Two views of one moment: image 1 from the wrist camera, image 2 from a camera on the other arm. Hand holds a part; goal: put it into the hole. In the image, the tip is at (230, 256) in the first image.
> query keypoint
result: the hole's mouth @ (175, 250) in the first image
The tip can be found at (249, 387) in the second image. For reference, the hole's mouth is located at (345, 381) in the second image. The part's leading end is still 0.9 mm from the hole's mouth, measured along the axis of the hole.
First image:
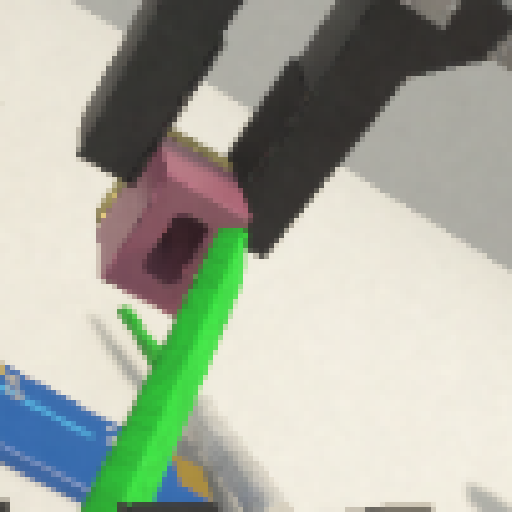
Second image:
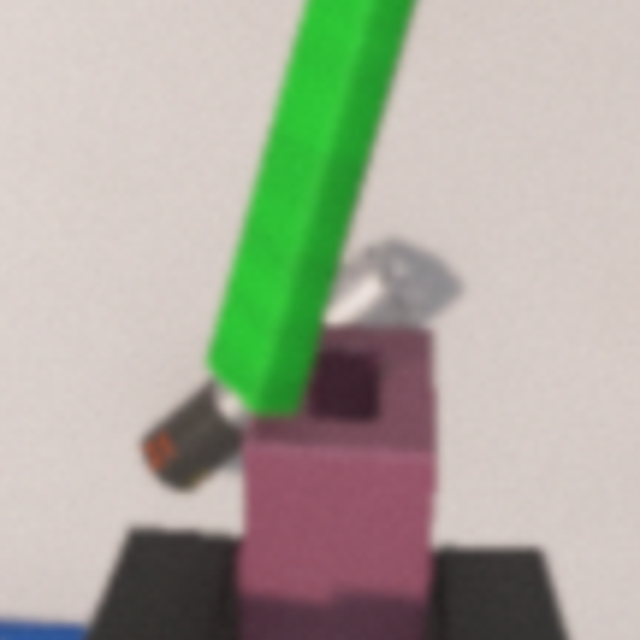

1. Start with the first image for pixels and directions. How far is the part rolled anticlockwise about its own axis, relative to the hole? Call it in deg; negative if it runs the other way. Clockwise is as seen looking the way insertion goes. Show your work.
Across its tip, its midline runs from (215, 255) to (245, 258)
Matched to the hole, that would run from (218, 248) to (243, 265)
So it's rolled about 29° anticlockwise
Final answer: 29
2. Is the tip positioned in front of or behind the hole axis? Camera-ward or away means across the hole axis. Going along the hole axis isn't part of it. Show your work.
The first image: tip at (230, 256), hole at (175, 250)
The second image: tip at (249, 387), hole at (345, 381)
Let g be the gap along the axis, d the offset away from the first image's camera, and s the offset to the right in the first image
s ≈ 6.0 mm
In the first image it looks 2.2 mm out along the axis: 0.36 g + 0.93 d - 0.05 s = 2.2
In the second image it looks -0.7 mm out along the axis: 0.84 g + 0.37 d - 0.39 s = -0.7
Solving: g = 0.9 mm, d = 2.3 mm
Final answer: behind
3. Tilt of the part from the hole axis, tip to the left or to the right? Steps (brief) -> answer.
Tip at (230, 256)
50 mm back along its center line: (123, 495)
If it were straight, that would be at (299, 469)
The difference has a component of 178.0 px to the left
At about 11.83 px/mm, that's 178.0 / 11.83 = 15.0 mm
Its tail end leans asin(15.0 / 50) = 17° that way, so its tip points to the right
Final answer: right
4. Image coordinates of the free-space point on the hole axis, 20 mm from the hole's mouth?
(190, 317)
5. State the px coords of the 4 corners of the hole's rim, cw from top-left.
(178, 211), (211, 229), (173, 288), (140, 270)
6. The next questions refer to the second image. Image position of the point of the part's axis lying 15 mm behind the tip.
(313, 161)
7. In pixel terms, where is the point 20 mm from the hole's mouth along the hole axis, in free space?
(362, 93)
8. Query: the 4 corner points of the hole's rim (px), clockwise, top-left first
(312, 345), (382, 349), (381, 421), (305, 416)
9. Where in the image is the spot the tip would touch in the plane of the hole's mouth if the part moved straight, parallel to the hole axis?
(249, 399)
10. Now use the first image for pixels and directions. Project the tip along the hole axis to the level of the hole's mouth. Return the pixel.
(229, 254)
